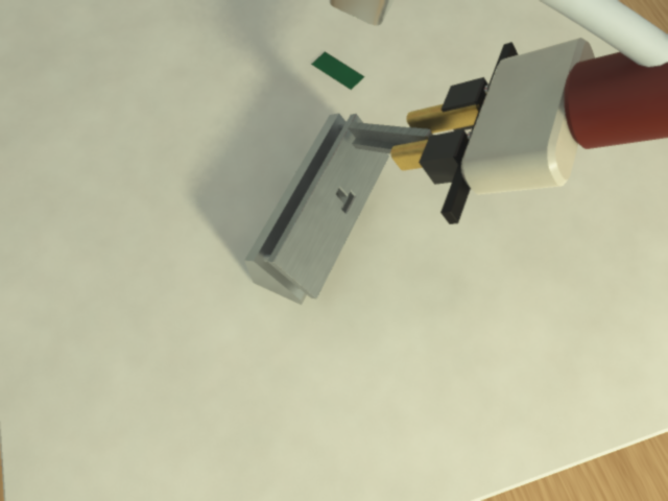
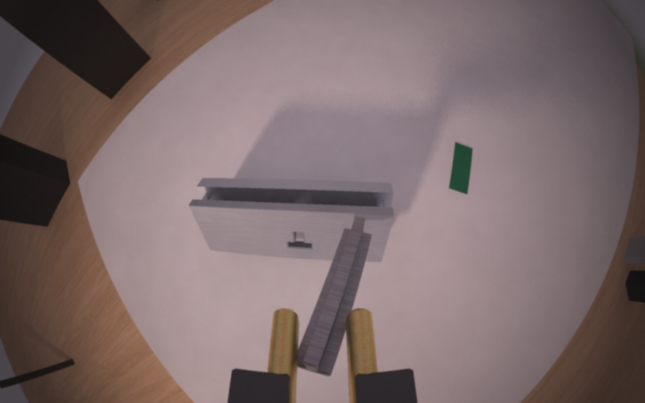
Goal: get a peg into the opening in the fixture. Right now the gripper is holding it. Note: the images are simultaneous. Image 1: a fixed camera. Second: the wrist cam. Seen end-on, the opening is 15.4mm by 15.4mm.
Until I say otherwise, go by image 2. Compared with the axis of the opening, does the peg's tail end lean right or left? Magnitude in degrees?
14° left
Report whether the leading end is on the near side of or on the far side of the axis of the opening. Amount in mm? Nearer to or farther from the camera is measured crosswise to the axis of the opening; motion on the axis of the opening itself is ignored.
28.5 mm to the near side
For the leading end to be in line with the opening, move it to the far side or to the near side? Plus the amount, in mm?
28.5 mm to the far side
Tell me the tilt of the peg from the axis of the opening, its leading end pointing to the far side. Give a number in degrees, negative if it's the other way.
-1
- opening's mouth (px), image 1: (344, 197)
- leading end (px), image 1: (355, 132)
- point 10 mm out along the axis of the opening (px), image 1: (354, 197)
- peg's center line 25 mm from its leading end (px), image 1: (378, 135)
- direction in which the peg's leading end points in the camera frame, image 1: [-0.58, -0.25, 0.78]
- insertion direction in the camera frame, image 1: [-0.70, -0.04, 0.72]
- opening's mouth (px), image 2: (299, 240)
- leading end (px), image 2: (359, 226)
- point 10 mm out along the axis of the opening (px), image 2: (296, 253)
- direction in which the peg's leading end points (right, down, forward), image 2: [0.31, -0.63, 0.71]
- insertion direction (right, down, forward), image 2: [0.07, -0.65, 0.76]
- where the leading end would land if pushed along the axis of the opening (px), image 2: (358, 212)
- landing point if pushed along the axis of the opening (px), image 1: (344, 134)
